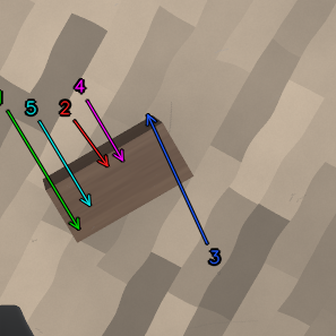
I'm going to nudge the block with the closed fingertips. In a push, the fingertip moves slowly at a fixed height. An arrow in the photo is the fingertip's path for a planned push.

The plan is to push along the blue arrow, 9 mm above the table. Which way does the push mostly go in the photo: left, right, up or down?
up

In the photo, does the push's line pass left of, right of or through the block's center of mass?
Right of it

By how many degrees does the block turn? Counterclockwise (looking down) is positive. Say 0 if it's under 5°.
49
